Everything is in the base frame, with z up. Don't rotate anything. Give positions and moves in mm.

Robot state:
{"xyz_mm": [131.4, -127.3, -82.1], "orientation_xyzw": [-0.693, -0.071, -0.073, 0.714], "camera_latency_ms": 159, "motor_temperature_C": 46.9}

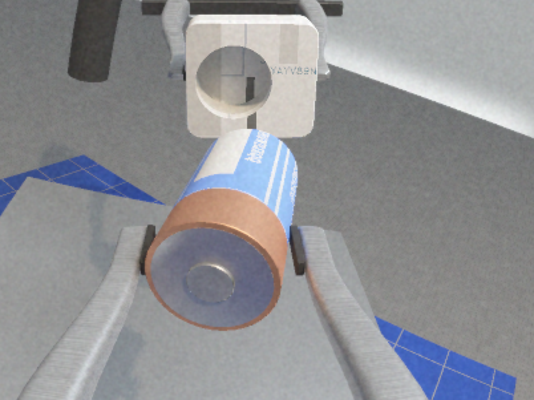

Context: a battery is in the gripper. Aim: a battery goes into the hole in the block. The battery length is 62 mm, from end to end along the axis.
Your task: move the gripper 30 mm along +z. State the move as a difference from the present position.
[0.0, 0.0, 30.0]
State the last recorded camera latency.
159 ms
